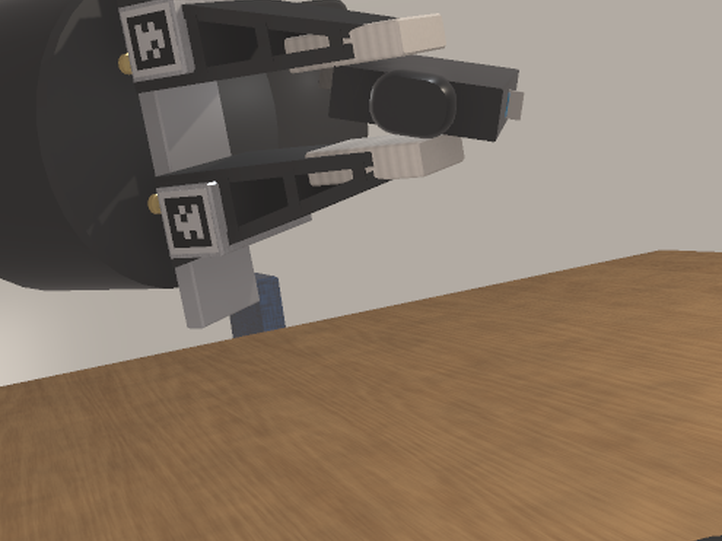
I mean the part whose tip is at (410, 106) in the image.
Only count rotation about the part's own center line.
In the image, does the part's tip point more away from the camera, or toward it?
toward

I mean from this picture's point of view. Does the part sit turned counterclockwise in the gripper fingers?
no
